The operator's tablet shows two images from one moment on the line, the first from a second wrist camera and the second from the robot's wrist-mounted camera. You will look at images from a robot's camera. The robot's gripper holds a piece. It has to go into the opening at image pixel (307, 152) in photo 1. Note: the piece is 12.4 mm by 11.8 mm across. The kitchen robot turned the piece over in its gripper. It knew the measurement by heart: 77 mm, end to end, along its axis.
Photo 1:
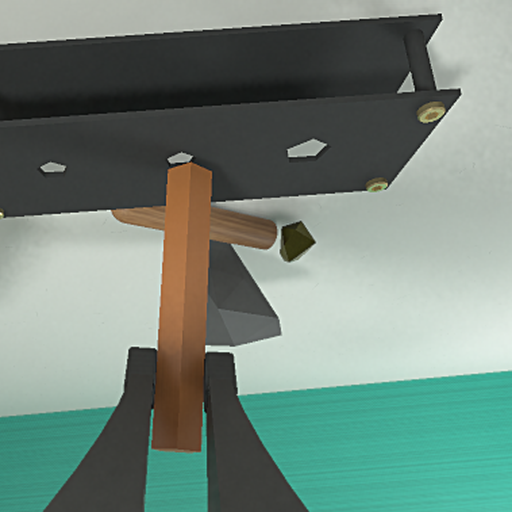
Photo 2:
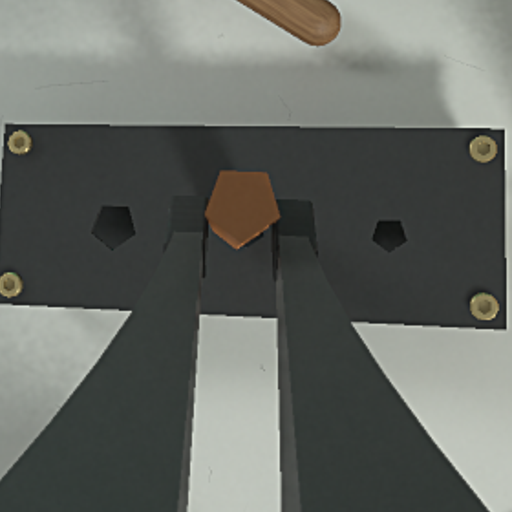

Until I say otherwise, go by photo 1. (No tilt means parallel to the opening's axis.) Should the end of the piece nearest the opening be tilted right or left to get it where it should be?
left
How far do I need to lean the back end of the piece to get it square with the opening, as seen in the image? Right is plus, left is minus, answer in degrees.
8°
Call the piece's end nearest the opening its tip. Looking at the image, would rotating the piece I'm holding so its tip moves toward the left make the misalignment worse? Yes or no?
No
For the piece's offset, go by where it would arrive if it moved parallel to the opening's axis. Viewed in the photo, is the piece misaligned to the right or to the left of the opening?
Left
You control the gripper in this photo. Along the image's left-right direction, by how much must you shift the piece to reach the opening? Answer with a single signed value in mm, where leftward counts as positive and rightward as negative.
-33.6 mm
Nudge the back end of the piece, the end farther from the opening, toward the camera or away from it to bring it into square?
Away from it
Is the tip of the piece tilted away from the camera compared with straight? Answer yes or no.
yes
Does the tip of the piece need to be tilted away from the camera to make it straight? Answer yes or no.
no
